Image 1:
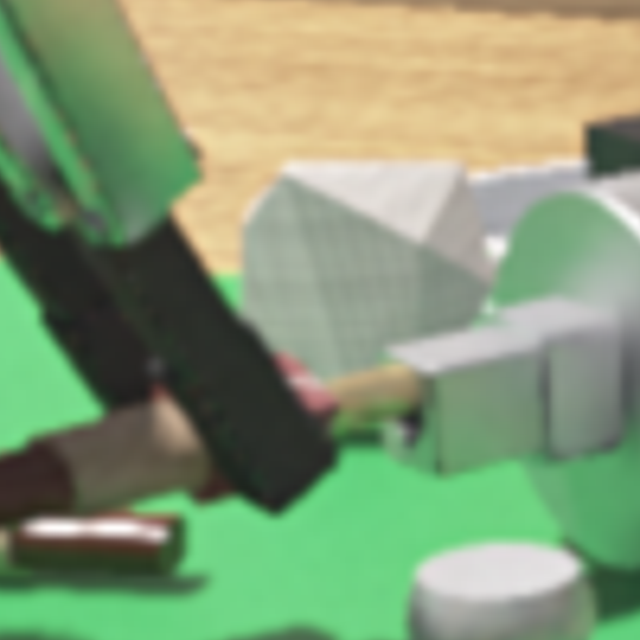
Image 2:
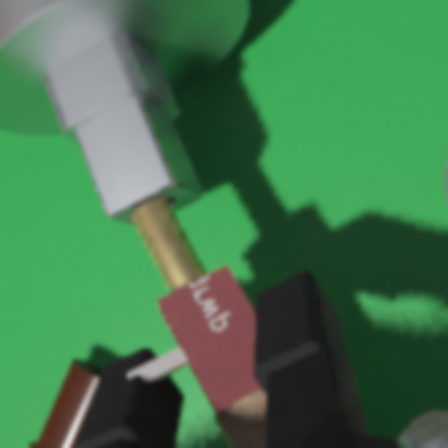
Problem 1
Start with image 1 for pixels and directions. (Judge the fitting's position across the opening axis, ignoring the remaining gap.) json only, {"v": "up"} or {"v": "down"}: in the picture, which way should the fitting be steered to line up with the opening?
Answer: {"v": "down"}
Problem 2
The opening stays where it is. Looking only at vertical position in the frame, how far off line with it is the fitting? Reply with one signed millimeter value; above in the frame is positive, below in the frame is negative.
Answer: +3.7 mm
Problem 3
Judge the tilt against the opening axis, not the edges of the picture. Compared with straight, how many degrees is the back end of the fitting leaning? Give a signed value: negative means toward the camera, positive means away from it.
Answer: -5°
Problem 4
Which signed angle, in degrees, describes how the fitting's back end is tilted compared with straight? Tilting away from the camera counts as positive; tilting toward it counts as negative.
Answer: -5°
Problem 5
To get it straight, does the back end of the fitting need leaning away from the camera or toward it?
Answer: Away from the camera
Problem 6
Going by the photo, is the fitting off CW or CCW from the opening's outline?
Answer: It's off 21° CW.
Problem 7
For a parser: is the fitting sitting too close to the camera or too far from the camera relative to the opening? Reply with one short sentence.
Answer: It is too close to the camera.
